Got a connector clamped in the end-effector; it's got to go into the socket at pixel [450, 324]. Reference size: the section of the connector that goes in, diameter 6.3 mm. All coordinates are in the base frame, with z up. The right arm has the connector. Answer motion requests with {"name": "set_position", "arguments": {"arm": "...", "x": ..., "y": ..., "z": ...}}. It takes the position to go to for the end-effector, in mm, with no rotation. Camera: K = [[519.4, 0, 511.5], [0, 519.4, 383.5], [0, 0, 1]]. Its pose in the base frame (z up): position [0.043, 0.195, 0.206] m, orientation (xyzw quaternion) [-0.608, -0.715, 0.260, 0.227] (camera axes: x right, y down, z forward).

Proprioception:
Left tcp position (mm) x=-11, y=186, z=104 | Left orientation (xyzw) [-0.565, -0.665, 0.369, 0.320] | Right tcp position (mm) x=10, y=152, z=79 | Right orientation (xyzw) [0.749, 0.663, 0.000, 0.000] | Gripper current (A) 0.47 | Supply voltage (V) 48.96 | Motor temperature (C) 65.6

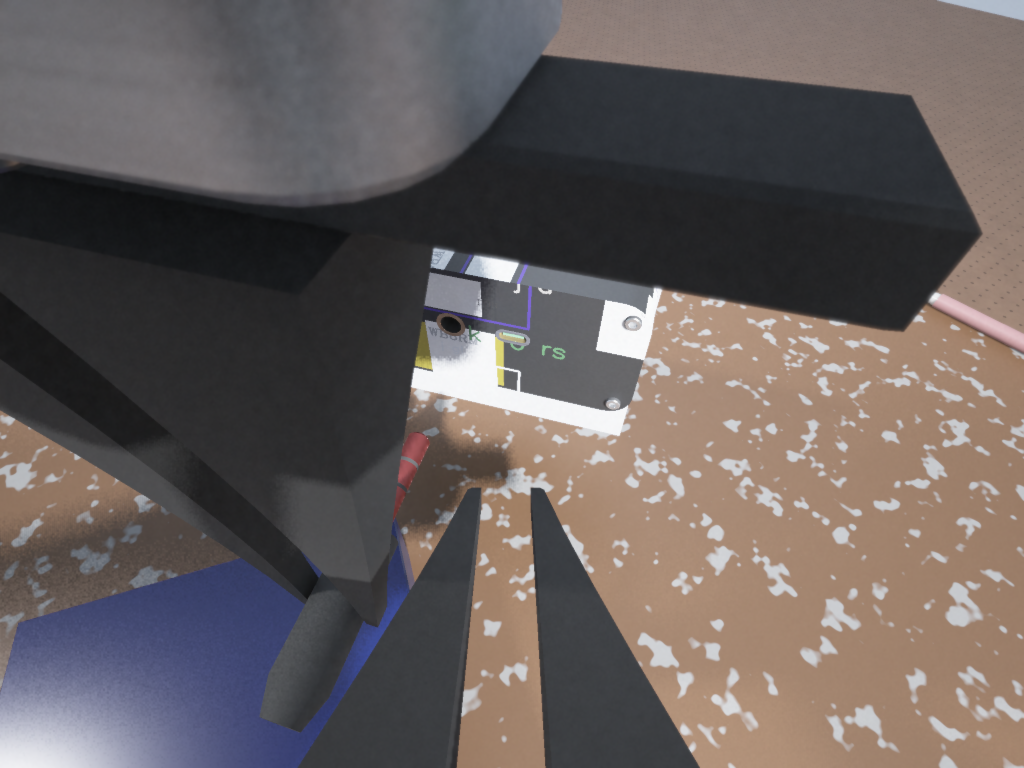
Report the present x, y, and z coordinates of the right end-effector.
x=10, y=152, z=79

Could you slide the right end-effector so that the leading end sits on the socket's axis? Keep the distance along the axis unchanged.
{"name": "set_position", "arguments": {"arm": "right", "x": 10, "y": 148, "z": 89}}
